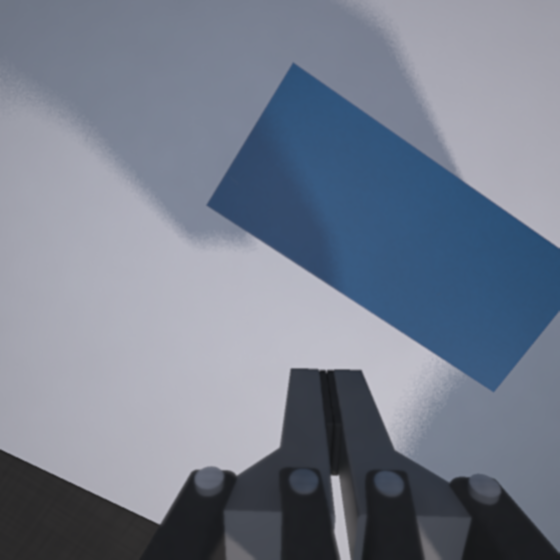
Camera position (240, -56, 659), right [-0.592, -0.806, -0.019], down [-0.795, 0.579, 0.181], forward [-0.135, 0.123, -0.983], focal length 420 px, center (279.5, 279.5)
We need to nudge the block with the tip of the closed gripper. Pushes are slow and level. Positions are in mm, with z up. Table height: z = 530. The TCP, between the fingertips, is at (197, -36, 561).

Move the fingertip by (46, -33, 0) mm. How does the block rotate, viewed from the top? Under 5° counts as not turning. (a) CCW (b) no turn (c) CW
c
